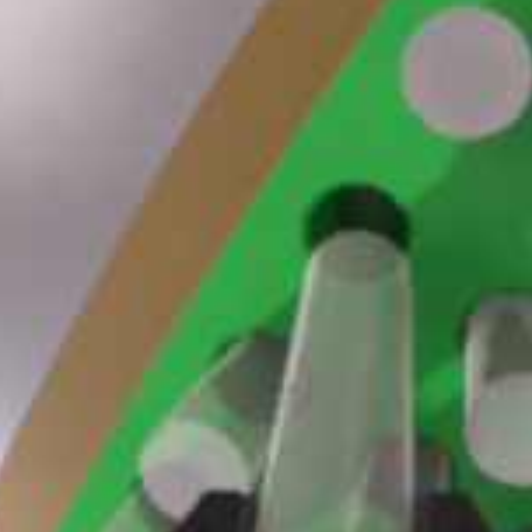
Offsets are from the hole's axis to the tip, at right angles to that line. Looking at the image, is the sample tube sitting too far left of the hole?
No

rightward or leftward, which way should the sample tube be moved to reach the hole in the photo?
leftward

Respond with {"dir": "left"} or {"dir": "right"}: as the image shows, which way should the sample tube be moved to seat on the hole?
{"dir": "left"}

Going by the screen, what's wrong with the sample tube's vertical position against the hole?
It's low

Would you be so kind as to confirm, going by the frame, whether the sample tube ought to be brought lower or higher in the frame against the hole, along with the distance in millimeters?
Higher, 4.2 mm

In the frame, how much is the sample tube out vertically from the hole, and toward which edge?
4.2 mm, toward the bottom edge

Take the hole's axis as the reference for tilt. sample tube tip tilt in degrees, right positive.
-4.0

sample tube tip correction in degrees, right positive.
4.0

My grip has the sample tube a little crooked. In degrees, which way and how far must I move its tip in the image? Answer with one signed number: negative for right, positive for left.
-4.0°

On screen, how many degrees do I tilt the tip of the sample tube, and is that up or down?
15.5°, down
